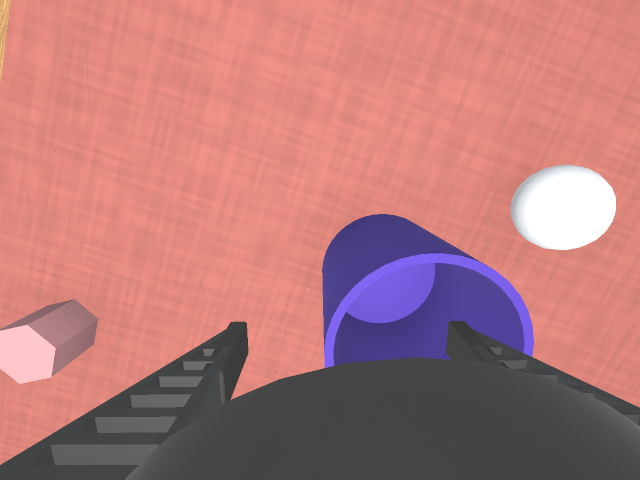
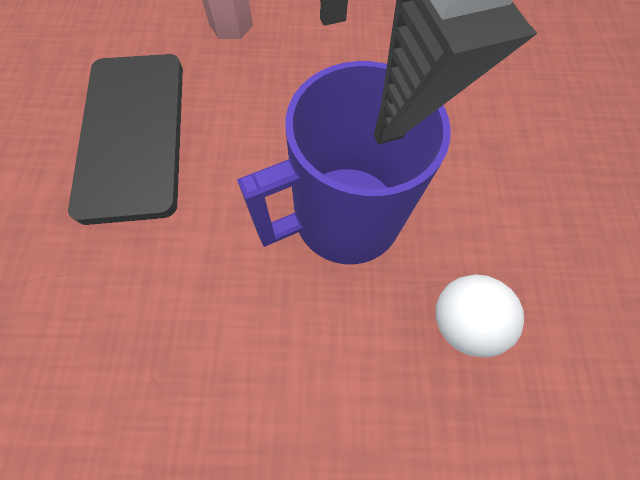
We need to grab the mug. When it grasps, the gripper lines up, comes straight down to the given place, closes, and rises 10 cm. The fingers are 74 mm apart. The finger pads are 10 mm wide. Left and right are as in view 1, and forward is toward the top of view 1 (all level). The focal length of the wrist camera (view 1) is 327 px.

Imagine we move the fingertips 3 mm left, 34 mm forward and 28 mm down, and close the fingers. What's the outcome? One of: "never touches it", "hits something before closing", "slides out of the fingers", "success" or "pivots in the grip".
hits something before closing
